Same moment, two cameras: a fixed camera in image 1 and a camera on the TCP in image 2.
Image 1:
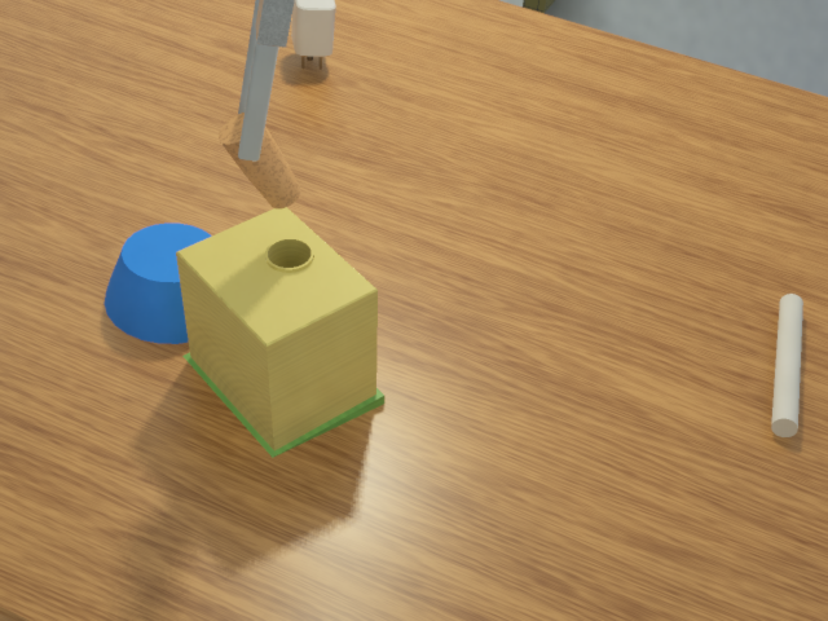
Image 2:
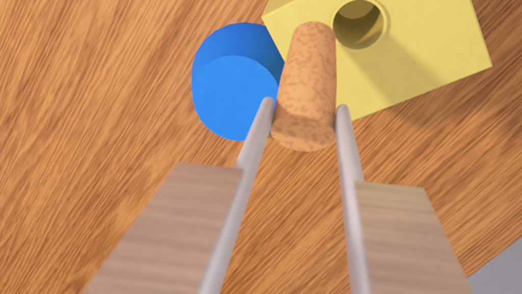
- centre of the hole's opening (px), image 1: (289, 253)
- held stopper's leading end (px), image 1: (285, 196)
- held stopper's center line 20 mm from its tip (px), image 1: (265, 166)
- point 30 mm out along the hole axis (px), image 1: (286, 204)
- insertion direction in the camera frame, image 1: [-0.03, 0.72, 0.69]
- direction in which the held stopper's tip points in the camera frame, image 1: [0.40, 0.63, 0.67]
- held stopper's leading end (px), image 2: (314, 37)
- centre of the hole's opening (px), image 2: (358, 25)
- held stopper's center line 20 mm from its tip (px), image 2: (309, 77)
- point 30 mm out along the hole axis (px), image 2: (361, 50)
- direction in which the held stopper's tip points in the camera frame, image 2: [0.14, -0.83, 0.54]
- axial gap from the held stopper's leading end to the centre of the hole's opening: 20.5 mm
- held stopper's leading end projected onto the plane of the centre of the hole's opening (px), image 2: (315, 21)
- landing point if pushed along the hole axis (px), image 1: (287, 229)

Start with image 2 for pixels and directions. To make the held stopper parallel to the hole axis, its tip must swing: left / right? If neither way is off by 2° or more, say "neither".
left

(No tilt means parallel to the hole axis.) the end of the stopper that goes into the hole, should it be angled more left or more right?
left

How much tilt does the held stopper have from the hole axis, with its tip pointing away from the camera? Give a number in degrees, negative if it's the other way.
-25

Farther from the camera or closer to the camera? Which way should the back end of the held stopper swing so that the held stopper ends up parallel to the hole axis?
closer

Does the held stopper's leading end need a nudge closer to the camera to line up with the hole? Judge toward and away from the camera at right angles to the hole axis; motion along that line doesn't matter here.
no

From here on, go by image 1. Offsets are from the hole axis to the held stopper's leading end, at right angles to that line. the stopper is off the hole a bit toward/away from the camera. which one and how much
away, 17.4 mm
